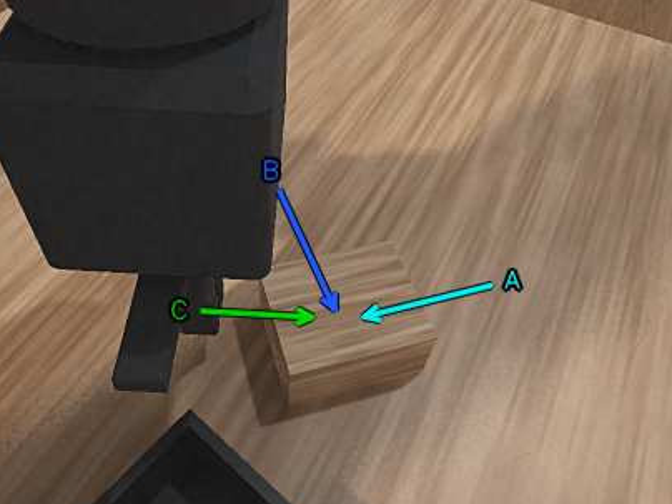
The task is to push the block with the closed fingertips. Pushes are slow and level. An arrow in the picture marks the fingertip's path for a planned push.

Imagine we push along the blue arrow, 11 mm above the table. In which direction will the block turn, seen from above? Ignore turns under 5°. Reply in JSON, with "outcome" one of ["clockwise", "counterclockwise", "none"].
{"outcome": "none"}
